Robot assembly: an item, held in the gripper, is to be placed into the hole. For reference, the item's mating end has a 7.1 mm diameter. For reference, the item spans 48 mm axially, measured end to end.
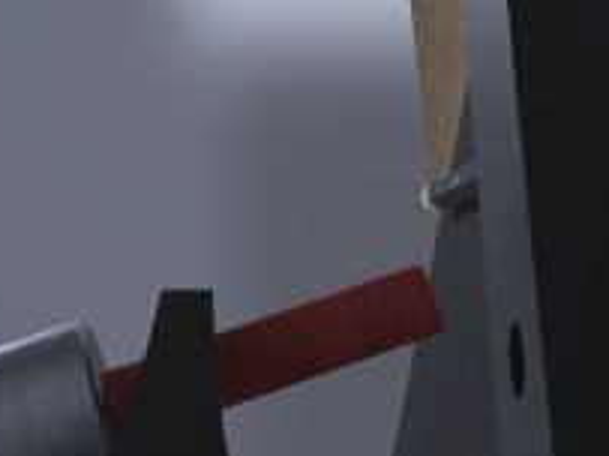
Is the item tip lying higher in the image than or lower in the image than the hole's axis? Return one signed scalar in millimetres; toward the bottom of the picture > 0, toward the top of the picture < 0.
-6
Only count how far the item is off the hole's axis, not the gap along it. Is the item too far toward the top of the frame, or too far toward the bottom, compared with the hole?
Too far toward the top
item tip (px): (429, 297)
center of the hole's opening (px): (516, 359)
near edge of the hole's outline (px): (524, 360)
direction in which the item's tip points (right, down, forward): [0.95, -0.30, 0.11]
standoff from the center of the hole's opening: 9 mm
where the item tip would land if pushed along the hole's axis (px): (515, 298)
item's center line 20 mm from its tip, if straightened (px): (230, 297)
